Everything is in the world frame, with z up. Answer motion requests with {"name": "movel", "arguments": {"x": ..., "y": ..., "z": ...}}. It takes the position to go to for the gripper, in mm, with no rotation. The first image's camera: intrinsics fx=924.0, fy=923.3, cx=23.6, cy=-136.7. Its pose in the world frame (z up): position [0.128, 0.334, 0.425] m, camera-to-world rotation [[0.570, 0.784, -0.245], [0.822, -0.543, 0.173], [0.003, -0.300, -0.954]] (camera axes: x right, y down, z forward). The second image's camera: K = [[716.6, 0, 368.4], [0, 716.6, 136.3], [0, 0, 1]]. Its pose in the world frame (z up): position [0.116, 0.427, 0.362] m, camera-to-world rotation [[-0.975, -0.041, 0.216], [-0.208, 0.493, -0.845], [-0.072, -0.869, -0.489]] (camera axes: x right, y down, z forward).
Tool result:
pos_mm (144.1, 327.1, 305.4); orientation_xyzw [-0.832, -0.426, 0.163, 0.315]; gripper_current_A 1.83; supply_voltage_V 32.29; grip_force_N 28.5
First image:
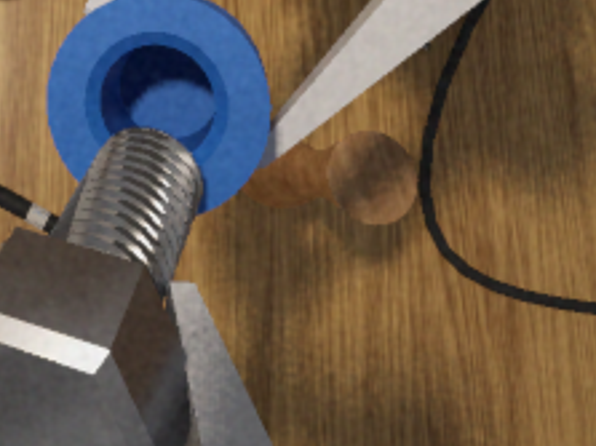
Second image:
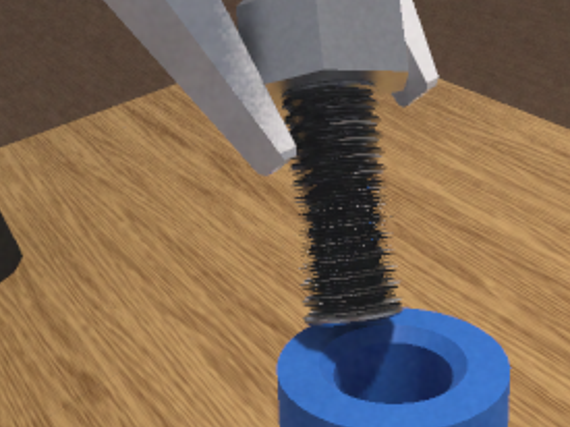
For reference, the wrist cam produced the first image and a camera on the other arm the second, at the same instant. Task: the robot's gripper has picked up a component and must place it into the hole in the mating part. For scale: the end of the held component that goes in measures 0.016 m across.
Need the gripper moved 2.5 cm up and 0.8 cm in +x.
{"name": "movel", "arguments": {"x": 152.1, "y": 327.1, "z": 330.4}}

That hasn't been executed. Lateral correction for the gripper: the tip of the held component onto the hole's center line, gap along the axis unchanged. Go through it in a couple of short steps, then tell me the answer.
Now at (144.1, 327.1, 305.4)
Move by (-7.3, 5.9, 1.8)
x: 144.1 - 7.3 = 136.8
y: 327.1 + 5.9 = 333.0
z: 305.4 + 1.8 = 307.2
Answer: {"name": "movel", "arguments": {"x": 136.8, "y": 333.0, "z": 307.2}}
